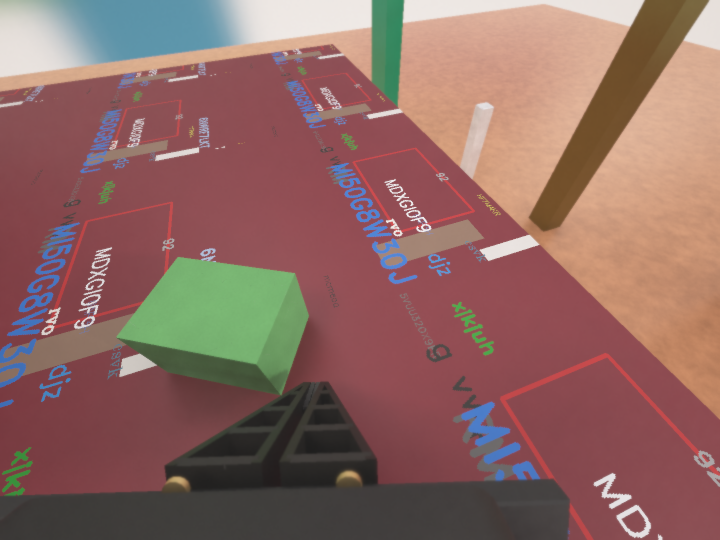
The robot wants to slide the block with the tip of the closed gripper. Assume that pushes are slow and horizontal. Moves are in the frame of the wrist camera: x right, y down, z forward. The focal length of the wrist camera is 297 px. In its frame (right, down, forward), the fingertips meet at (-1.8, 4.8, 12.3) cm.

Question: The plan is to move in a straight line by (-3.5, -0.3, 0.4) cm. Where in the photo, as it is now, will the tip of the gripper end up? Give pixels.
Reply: (234, 376)

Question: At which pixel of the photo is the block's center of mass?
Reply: (228, 324)

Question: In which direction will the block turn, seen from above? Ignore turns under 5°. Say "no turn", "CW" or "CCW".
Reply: CW
